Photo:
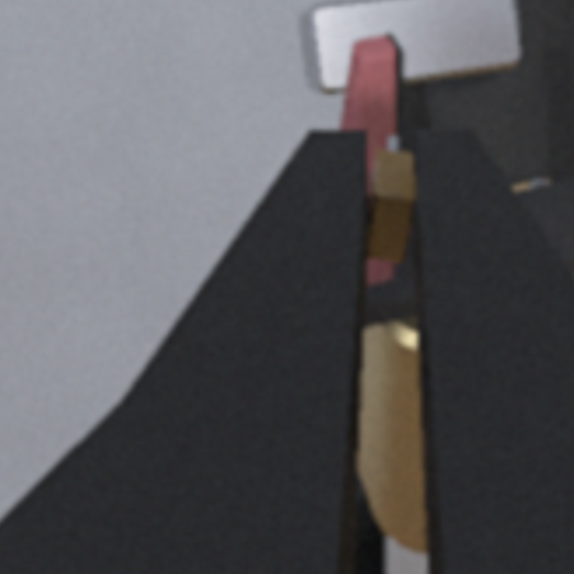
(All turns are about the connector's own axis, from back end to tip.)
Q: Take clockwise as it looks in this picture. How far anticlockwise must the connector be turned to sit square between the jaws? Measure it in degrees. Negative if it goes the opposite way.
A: 9
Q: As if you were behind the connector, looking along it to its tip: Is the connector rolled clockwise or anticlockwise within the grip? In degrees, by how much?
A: 9° clockwise
